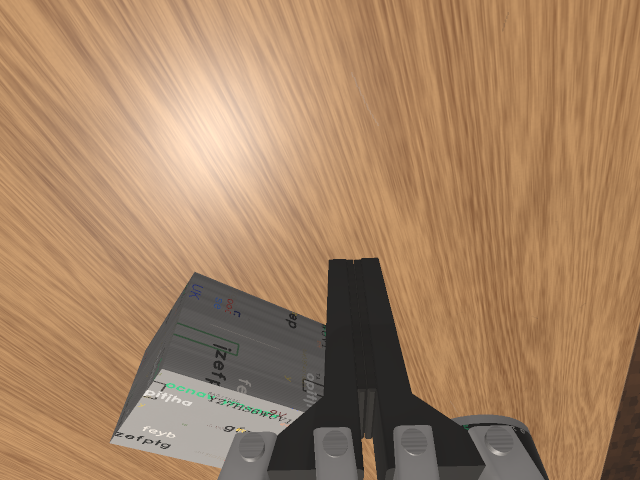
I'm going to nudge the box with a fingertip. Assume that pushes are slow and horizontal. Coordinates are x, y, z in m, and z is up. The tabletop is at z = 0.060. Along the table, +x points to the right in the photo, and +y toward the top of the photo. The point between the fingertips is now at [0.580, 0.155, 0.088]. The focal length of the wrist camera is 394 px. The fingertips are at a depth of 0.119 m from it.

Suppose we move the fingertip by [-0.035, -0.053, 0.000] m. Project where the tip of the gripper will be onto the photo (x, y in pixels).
[254, 380]

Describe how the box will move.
It slides along with almost no turn.

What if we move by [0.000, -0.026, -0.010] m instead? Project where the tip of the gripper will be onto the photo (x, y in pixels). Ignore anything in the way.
[347, 315]

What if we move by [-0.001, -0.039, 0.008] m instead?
[346, 378]

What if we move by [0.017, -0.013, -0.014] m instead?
[397, 282]

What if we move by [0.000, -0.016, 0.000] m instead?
[350, 320]

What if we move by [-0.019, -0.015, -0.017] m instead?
[293, 280]
